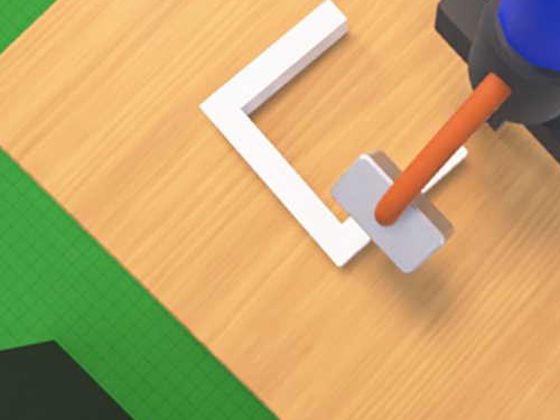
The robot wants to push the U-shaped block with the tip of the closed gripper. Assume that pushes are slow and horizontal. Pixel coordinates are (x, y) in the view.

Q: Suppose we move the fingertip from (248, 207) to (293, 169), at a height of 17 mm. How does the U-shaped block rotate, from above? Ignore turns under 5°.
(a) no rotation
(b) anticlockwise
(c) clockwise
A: a
